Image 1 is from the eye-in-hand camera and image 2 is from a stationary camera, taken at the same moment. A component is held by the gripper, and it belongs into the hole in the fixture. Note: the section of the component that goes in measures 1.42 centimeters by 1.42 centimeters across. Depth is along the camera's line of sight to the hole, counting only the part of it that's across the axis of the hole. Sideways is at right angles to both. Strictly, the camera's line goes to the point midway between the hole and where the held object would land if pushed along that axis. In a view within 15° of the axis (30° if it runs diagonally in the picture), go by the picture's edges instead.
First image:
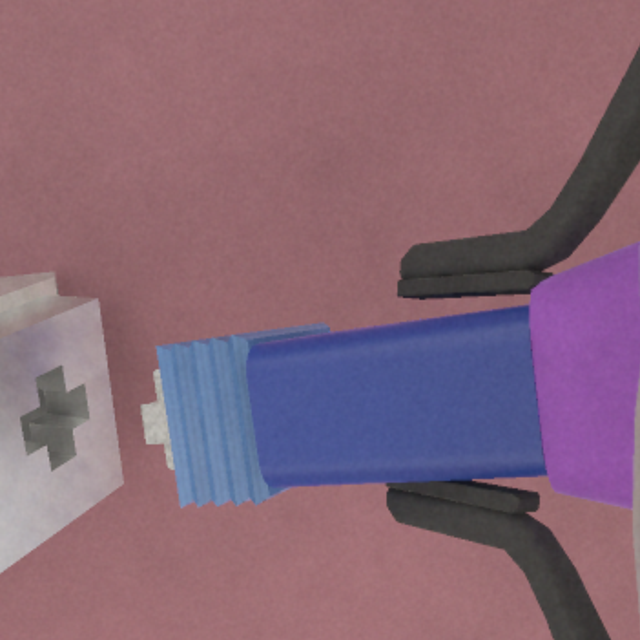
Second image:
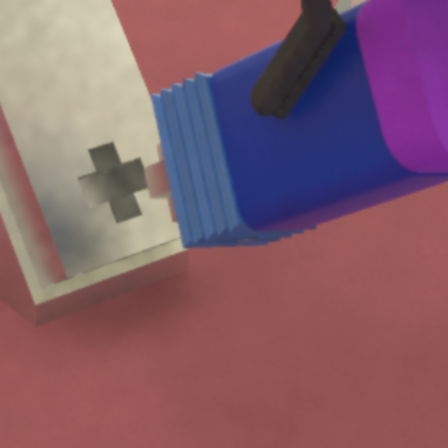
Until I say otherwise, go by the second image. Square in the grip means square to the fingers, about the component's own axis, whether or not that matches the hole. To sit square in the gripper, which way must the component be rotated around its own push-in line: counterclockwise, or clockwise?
It must be rotated clockwise, by 7 degrees.
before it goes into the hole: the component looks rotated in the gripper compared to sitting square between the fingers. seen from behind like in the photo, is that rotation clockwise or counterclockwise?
counterclockwise
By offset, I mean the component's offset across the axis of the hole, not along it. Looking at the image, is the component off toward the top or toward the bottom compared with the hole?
It's off toward the bottom of the image.
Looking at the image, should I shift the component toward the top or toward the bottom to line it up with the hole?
Shift it toward the top of the image.
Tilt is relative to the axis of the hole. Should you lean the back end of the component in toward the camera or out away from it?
toward
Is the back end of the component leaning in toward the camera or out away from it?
away
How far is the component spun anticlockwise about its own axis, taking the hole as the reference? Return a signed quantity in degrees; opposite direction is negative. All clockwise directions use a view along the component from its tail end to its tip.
-13
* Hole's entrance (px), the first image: (56, 418)
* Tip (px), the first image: (170, 417)
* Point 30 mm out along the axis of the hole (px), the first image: (235, 444)
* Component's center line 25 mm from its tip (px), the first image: (331, 401)
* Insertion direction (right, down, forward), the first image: [-0.88, -0.12, 0.47]
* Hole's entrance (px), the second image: (115, 182)
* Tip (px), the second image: (174, 183)
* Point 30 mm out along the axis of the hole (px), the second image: (204, 135)
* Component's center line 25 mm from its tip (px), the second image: (280, 141)
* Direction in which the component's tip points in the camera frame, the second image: [-0.56, 0.33, 0.76]
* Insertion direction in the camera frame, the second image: [-0.39, 0.33, 0.86]
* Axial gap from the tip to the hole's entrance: 16.8 mm
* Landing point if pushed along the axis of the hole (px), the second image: (126, 207)
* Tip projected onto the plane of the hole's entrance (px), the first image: (77, 404)
